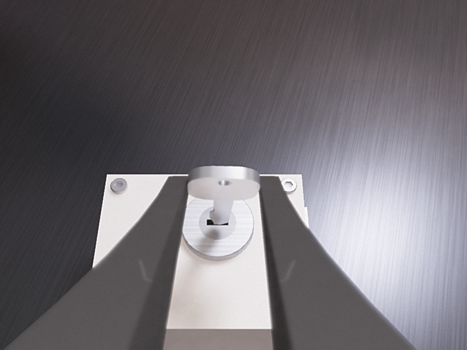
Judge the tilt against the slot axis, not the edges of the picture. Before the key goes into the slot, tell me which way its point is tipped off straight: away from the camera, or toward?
Away
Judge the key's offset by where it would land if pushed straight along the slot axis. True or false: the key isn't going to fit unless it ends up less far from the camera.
False
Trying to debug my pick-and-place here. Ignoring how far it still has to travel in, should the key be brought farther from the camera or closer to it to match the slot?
Farther
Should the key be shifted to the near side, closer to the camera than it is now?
No
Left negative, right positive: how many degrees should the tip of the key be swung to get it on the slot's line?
3°
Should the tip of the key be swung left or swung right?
It should be swung right.
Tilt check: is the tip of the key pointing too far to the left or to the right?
left
